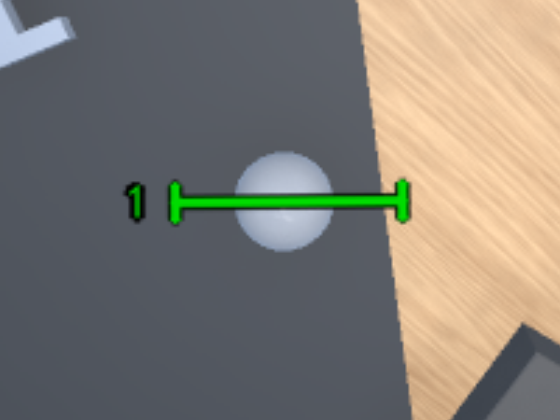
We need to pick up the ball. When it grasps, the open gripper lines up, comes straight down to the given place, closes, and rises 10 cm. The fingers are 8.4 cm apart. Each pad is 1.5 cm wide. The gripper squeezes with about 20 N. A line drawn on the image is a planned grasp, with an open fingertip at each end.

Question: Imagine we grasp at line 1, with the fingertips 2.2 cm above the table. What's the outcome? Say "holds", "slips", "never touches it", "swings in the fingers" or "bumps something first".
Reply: holds
